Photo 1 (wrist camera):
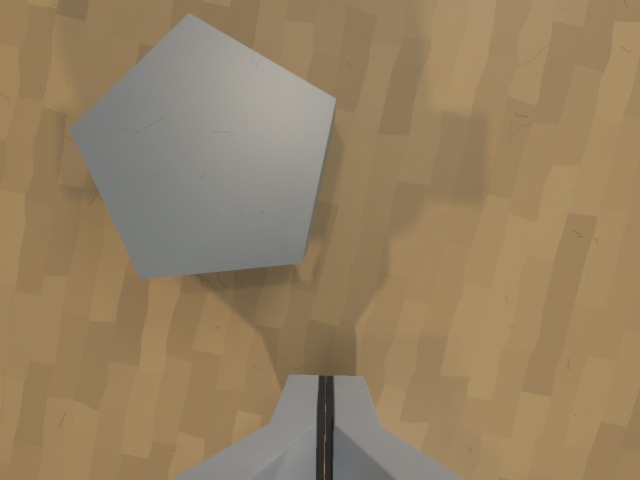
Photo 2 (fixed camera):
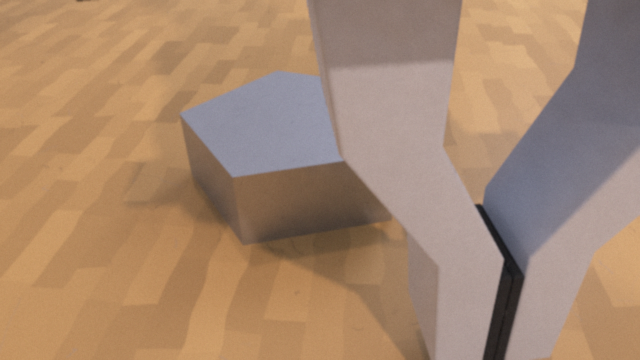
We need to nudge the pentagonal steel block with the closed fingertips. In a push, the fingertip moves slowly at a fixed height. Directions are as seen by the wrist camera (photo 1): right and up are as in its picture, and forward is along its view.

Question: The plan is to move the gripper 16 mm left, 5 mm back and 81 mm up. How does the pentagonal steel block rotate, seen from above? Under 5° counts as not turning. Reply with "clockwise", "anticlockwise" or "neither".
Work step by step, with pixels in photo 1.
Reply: The push goes from (325, 408) to (274, 157).
In photo 1, it goes mostly up.
The center of mass is at (219, 164).
The push's line passes right of the center of mass.
Pushing up, right of the center of mass, turns it counterclockwise.
Answer: anticlockwise

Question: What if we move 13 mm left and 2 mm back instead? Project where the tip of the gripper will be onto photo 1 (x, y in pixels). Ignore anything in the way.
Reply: (284, 411)

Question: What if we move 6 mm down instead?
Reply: (325, 425)
